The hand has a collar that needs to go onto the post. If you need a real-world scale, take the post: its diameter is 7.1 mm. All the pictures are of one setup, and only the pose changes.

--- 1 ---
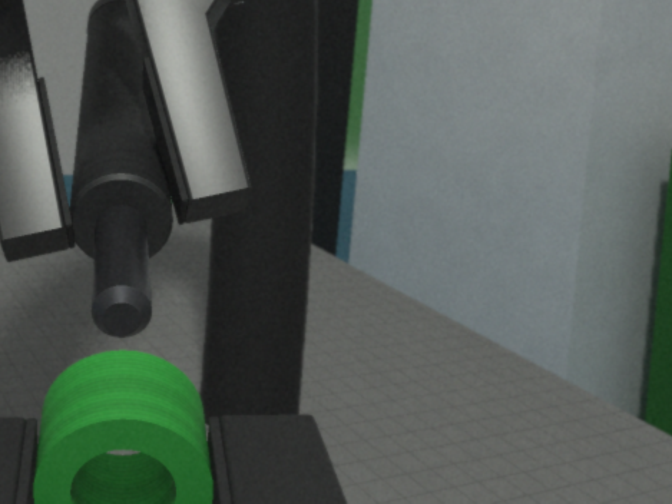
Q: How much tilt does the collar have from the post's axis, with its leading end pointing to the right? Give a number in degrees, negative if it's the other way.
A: 0

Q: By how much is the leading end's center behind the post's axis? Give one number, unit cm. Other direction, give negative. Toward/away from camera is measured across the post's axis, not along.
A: 0.00

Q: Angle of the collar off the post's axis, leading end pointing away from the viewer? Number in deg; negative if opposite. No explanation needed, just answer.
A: 0
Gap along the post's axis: 1.47 cm

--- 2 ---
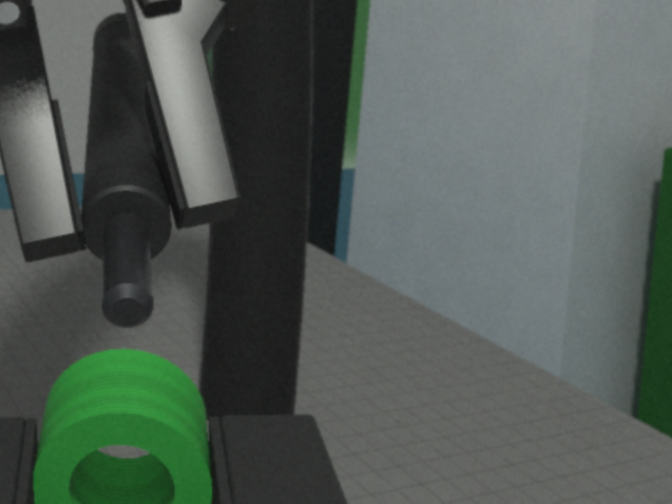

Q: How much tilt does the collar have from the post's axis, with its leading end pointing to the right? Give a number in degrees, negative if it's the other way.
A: 3

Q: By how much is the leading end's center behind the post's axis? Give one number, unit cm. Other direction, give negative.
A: -0.96

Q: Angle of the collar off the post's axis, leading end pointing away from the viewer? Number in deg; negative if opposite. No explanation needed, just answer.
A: 3
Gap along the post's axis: 2.91 cm

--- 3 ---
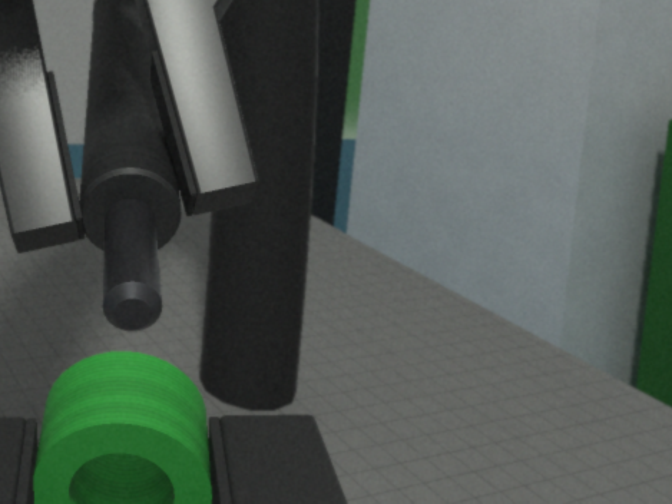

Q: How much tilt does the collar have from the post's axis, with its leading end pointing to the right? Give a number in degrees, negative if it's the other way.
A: 3

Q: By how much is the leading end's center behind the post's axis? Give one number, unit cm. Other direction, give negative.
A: -0.14

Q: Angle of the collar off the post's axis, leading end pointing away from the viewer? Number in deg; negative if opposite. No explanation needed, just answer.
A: 0
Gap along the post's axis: 1.65 cm

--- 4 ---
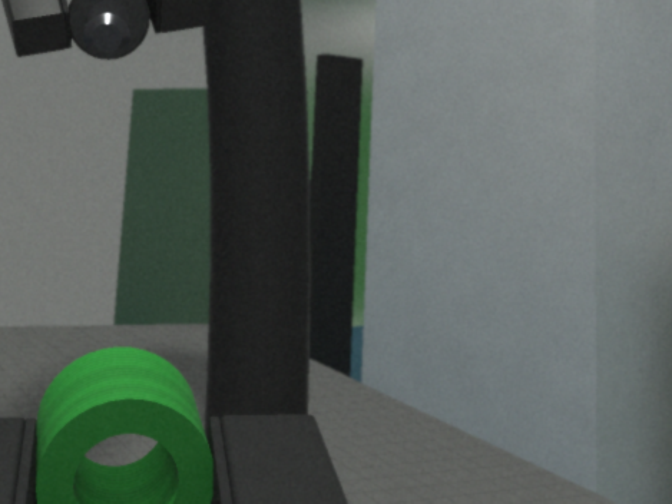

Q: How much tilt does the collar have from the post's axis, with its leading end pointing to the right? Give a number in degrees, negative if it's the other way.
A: -5

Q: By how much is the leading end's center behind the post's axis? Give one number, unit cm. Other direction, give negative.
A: 3.07

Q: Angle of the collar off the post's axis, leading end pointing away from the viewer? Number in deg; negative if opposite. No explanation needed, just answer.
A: 0

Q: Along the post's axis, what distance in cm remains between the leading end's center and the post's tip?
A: Hard to tell from nearly end-on: probably 3.80 to 5.20 cm. A side view would help.

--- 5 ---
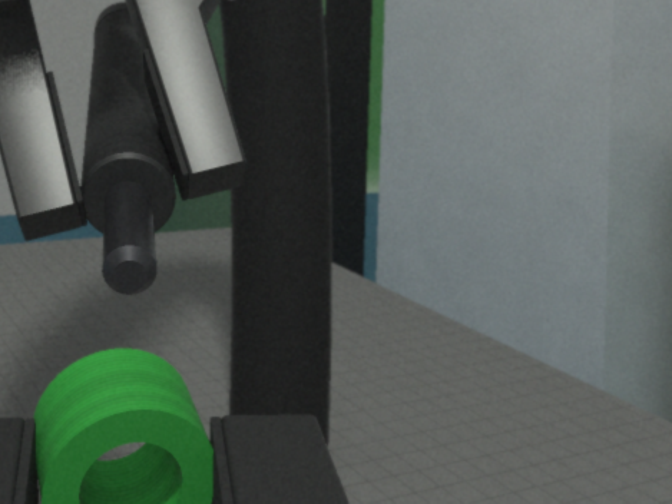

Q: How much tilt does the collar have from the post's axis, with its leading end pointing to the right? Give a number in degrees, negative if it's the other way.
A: -11

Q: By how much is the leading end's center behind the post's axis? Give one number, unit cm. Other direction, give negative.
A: -0.01

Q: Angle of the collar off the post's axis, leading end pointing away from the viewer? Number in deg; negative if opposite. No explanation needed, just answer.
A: 2
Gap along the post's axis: 2.50 cm

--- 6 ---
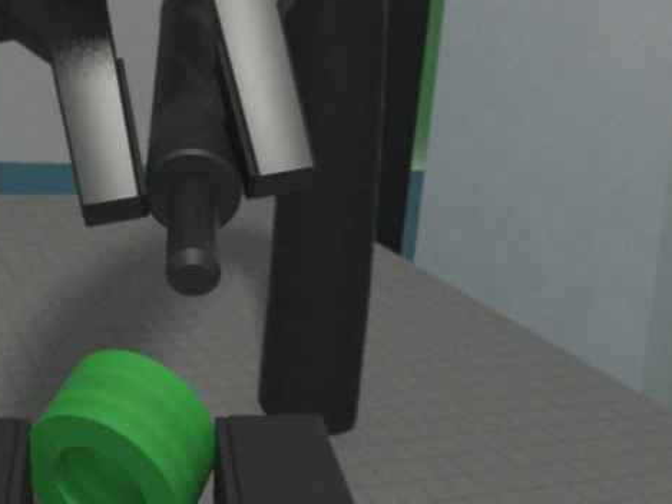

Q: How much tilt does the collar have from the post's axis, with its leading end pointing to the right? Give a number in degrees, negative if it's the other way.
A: 22

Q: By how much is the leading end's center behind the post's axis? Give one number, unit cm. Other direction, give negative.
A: -0.14

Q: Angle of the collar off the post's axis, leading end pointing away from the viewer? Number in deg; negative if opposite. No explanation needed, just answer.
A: -3
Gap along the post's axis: 2.46 cm
